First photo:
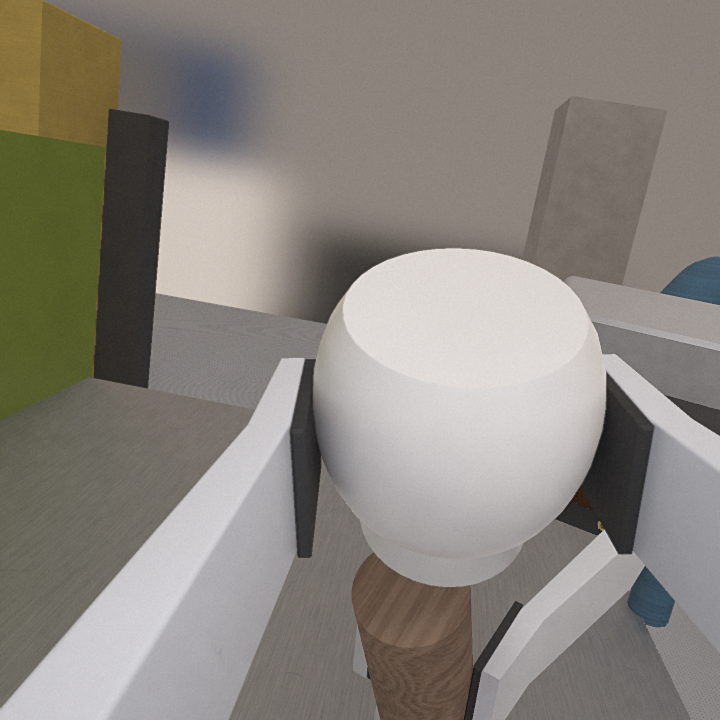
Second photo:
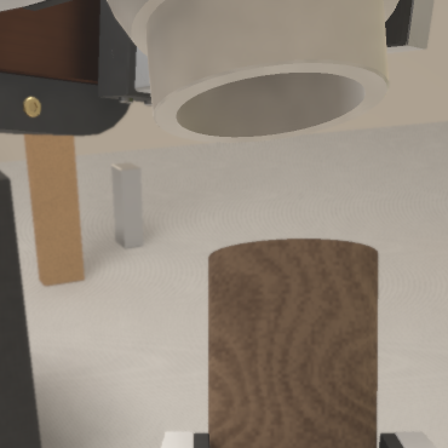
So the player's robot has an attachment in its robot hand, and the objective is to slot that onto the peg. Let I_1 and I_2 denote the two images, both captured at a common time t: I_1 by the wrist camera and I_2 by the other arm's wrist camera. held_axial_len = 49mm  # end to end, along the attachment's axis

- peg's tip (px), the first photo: [410, 589]
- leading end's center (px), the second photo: [269, 108]
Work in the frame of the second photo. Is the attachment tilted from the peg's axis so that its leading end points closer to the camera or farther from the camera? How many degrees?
farther, 3.9°
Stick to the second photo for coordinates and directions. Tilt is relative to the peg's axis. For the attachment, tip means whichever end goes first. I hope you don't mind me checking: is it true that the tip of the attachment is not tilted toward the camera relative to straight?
Yes
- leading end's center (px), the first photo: [442, 513]
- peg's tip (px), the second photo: [292, 257]
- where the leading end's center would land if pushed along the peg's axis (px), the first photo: [445, 568]
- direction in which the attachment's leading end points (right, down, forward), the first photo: [0.01, 0.78, 0.63]
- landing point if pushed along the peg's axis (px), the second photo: [269, 245]
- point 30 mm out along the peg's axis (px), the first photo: [398, 499]
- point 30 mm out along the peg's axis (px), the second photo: [293, 54]
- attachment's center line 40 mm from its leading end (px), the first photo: [458, 355]
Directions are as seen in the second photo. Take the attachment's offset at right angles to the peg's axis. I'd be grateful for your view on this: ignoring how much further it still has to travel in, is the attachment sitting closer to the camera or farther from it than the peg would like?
closer
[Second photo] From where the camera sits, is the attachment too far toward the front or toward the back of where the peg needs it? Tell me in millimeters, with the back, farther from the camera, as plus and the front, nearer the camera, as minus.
-8.4 mm
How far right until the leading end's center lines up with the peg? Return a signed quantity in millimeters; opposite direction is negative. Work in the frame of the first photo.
-8.0
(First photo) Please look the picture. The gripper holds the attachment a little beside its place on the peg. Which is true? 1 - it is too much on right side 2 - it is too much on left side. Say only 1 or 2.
1
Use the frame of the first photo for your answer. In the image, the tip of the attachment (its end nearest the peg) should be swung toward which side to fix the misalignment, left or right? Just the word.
right
